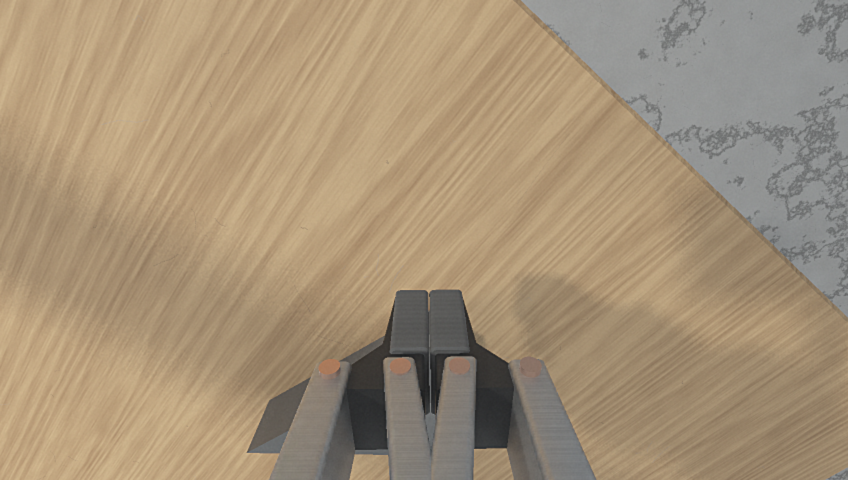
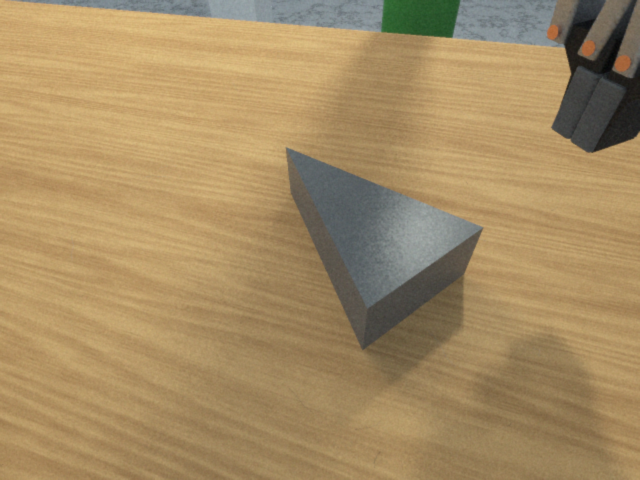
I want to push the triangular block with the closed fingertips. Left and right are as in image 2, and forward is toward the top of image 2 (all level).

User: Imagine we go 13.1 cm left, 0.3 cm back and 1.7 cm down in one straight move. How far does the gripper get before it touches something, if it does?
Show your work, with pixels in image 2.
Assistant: Path of the gripper's tip: [592, 132] to [248, 181]
Height above the table: 6.4 cm to 4.7 cm
Nothing is in the way.
Answer: All the way
